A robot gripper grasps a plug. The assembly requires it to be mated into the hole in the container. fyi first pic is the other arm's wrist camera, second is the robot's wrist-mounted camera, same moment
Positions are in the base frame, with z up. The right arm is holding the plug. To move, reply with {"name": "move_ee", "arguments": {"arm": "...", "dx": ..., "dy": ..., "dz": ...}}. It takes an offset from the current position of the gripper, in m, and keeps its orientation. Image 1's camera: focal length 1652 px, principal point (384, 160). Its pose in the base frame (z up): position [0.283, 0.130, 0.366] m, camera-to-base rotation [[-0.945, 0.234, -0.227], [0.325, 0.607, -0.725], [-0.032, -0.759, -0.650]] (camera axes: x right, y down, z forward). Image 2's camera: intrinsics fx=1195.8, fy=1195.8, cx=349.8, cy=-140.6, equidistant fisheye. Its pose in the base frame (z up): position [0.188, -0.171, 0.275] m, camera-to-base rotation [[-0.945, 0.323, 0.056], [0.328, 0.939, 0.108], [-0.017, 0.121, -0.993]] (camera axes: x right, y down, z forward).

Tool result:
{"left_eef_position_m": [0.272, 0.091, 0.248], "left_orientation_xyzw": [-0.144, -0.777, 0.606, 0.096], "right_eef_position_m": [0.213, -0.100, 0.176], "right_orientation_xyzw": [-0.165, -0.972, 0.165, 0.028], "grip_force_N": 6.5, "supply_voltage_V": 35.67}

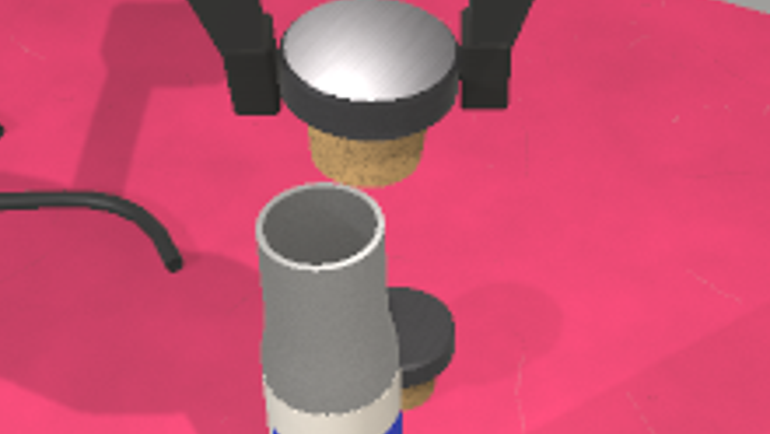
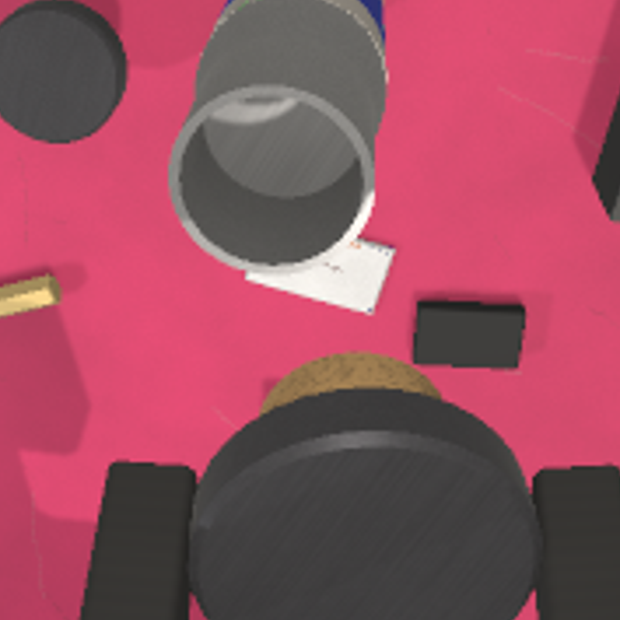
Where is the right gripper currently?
[0.213, -0.100, 0.176]
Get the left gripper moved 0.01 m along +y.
{"name": "move_ee", "arguments": {"arm": "left", "dx": 0.000, "dy": 0.010, "dz": 0.000}}
